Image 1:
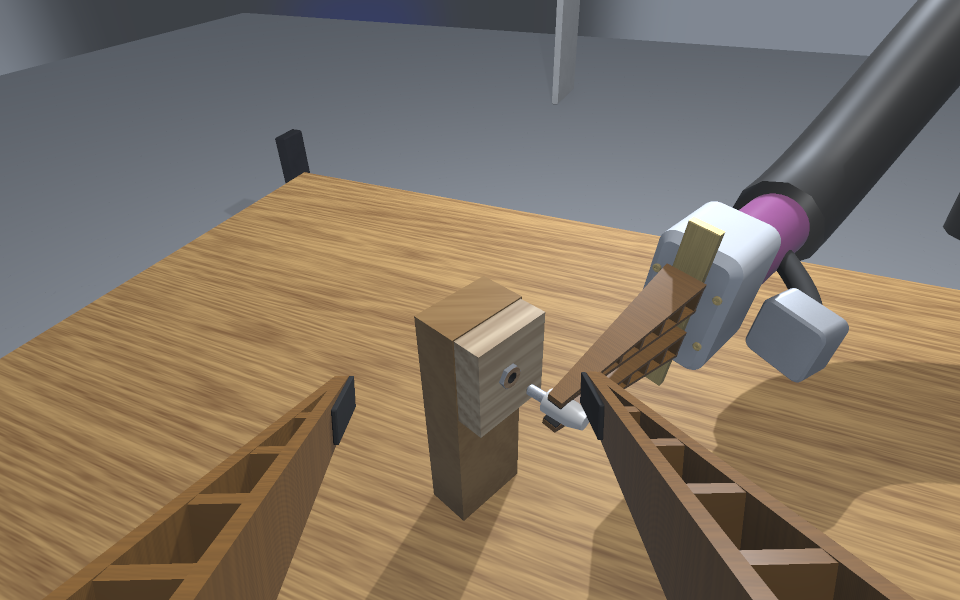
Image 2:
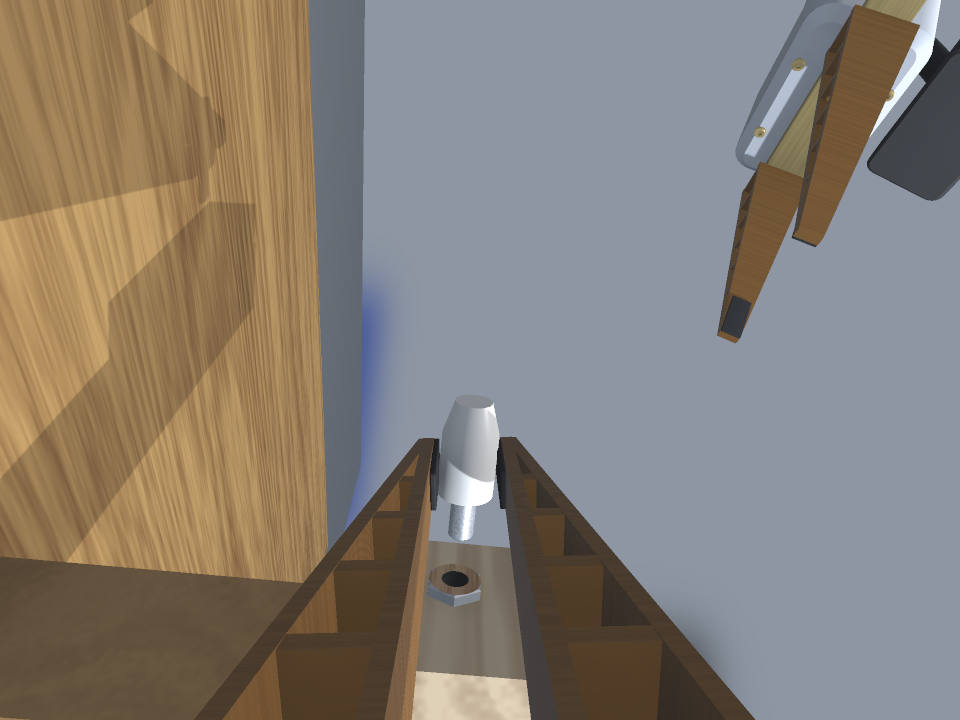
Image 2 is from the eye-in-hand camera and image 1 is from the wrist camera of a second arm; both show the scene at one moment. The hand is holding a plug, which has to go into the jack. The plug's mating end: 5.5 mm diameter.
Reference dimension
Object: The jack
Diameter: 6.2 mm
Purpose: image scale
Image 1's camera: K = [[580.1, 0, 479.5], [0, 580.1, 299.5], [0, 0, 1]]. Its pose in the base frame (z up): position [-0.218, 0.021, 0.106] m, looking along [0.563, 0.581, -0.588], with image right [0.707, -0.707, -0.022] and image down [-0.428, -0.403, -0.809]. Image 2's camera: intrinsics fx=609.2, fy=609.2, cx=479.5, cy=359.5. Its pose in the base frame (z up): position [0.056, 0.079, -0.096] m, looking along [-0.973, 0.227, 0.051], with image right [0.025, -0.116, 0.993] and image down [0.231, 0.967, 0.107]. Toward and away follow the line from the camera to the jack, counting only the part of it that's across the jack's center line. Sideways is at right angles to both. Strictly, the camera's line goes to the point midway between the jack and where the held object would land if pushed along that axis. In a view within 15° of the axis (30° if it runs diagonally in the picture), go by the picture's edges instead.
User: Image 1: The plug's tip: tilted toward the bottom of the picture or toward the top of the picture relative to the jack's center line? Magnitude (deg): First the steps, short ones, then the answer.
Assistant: Tip at (528, 388)
30 mm back along its center line: (582, 420)
If it were straight, that would be at (580, 422)
The difference has a component of 2.4 px toward the top of the picture
At about 2.27 px/mm, that's 2.4 / 2.27 = 1.1 mm
Its back end leans asin(1.1 / 30) = 2° that way, so its tip points toward the bottom of the picture
=> 2° down
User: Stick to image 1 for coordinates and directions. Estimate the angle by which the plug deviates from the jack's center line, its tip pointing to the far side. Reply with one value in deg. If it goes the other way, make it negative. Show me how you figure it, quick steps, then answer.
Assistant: Tip at (528, 388)
30 mm back along its center line: (582, 420)
If it were straight, that would be at (580, 422)
The difference has a component of 1.2 px to the far side
At about 0.84 px/mm, that's 1.2 / 0.84 = 1.4 mm
Its back end leans asin(1.4 / 30) = 3° that way, so its tip points to the near side
=> -3
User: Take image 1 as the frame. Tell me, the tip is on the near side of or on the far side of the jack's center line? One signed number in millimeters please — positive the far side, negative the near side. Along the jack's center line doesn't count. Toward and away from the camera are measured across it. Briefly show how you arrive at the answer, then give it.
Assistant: Image 1: tip at (528, 388), jack at (512, 377)
Image 2: tip at (460, 536), jack at (455, 579)
Let g be the gap along the axis, d the offset away from image 1's camera, and s the offset downward in image 1
s ≈ 0.0 mm
In image 1 it looks 9.2 mm out along the axis: 0.88 g + 0.48 d = 9.2
In image 2 it looks 8.9 mm out along the axis: 0.84 g - 0.36 d + 0.41 s = 8.9
Solving: g = 10.5 mm, d = -0.1 mm
=> -0.1
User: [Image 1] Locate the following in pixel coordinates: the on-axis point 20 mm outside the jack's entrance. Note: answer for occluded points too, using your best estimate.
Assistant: (544, 398)
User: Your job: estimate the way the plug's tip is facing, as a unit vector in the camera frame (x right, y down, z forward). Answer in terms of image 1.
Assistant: [-0.75, -0.39, 0.54]
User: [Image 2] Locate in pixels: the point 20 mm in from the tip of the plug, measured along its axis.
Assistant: (468, 453)
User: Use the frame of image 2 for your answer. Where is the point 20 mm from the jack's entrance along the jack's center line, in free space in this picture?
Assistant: (464, 497)
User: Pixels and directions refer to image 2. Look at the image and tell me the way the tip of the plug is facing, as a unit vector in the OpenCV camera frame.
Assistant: [-0.10, 0.95, 0.28]
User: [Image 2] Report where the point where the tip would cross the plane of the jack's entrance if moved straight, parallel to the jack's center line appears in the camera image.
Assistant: (455, 578)
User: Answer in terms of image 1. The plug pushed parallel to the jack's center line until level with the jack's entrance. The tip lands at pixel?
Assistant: (512, 377)
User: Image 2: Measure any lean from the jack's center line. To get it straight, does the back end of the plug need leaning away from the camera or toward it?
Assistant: Away from the camera
